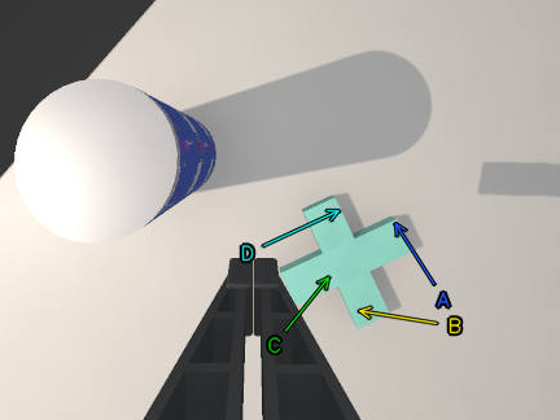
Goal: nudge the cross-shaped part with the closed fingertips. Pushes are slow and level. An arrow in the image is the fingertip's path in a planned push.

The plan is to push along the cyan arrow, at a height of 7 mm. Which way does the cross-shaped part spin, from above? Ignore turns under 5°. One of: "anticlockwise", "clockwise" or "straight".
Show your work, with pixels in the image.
The push goes from (263, 245) to (338, 211).
In the image, it goes mostly right.
The center of mass is at (344, 259).
The push's line passes above the center of mass.
Pushing right, above the center of mass, turns it clockwise.
Answer: clockwise
